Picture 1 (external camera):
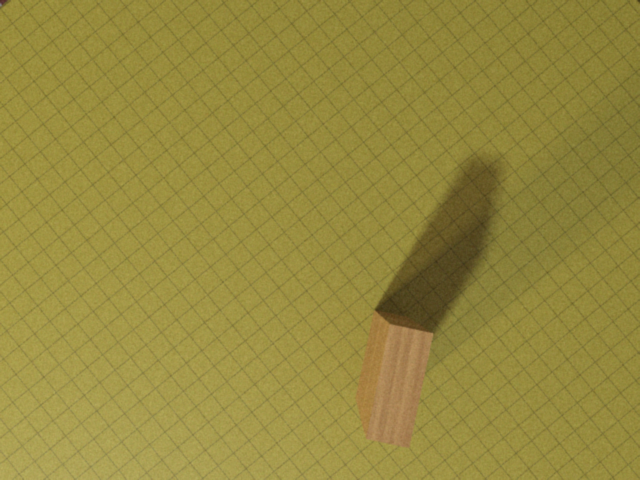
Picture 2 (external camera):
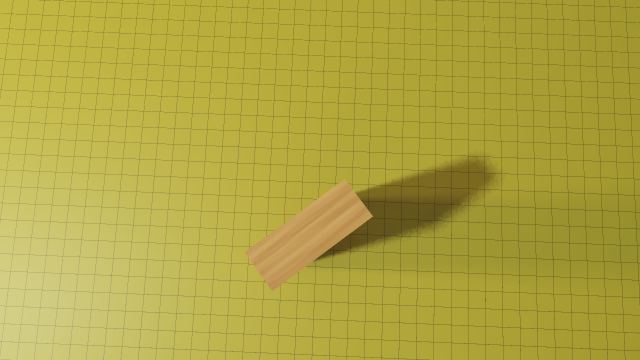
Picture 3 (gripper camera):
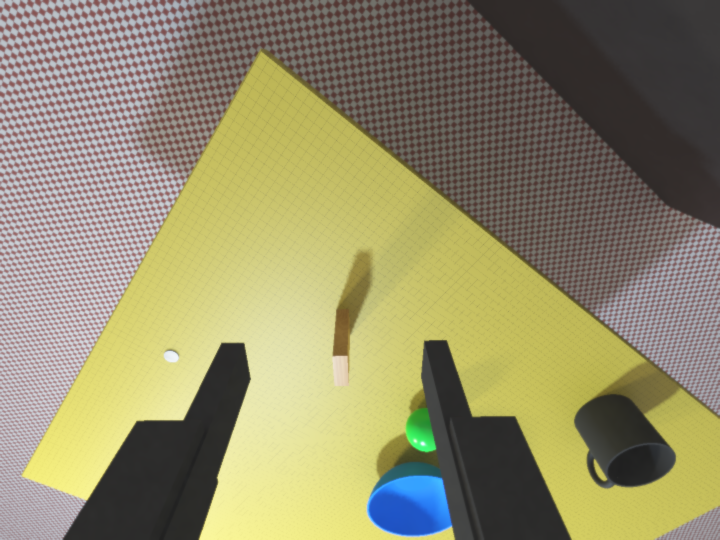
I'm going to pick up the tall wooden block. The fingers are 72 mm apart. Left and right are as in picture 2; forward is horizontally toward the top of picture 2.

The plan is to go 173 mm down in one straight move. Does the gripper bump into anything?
No
